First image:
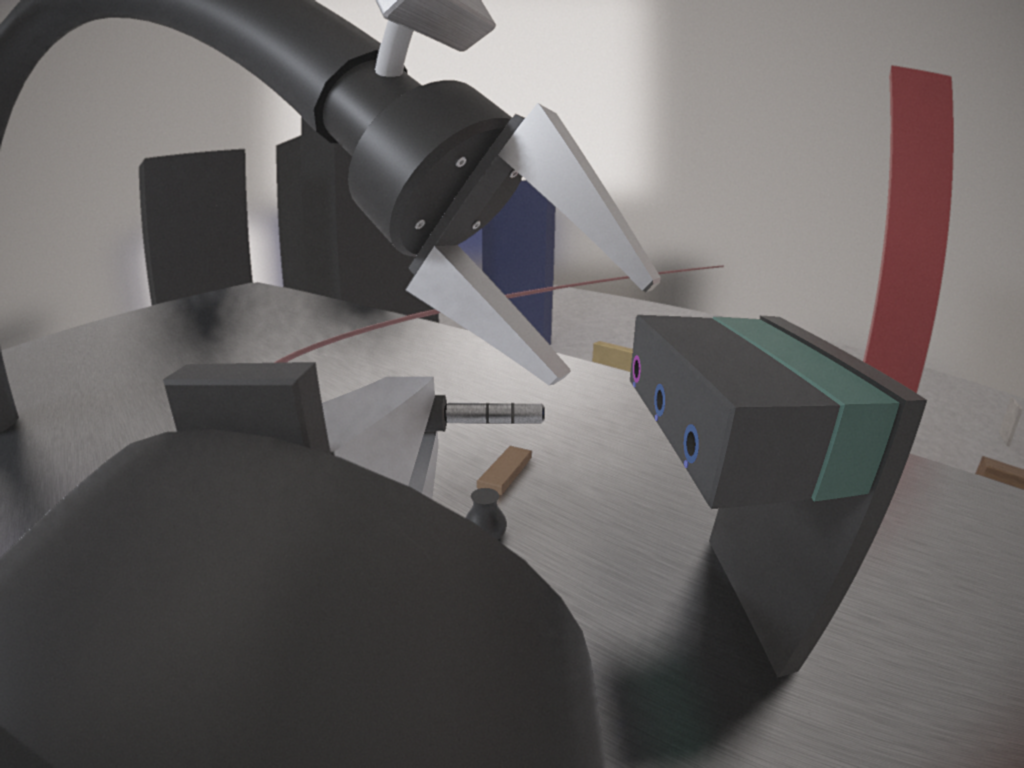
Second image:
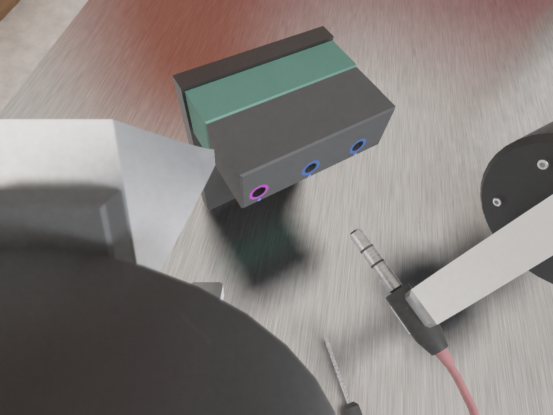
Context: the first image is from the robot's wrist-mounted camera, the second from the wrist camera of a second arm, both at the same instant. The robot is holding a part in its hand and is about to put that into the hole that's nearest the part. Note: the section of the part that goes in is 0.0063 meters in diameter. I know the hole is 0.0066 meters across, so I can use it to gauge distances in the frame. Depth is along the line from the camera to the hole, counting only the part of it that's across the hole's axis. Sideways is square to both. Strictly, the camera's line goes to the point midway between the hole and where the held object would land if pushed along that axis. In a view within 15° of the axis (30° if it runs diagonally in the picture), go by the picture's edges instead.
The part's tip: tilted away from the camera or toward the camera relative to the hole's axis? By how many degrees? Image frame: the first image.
Toward, 1 degree

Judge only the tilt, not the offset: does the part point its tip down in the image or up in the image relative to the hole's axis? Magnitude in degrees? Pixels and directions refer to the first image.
0 degrees

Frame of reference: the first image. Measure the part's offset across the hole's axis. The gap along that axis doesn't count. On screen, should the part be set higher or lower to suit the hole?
higher

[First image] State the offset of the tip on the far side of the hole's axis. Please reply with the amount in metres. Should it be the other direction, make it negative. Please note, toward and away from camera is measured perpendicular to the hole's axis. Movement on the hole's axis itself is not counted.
0.0015
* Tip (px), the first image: (544,413)
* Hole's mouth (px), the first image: (659,400)
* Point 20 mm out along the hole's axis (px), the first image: (597,400)
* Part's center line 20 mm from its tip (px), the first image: (477,413)
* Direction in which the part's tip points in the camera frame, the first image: [1.00, 0.00, 0.00]
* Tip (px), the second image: (354,231)
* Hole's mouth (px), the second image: (310,167)
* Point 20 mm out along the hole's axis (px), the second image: (335,199)
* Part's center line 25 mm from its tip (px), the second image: (389,280)
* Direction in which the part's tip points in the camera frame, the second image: [-0.49, -0.78, 0.39]
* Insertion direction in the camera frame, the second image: [-0.51, -0.76, 0.40]
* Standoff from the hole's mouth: 0.0358 m
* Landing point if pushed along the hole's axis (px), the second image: (310,172)
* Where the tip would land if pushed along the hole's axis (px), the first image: (658,412)

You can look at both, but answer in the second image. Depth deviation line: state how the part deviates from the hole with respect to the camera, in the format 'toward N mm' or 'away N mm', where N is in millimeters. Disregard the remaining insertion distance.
away 3.8 mm
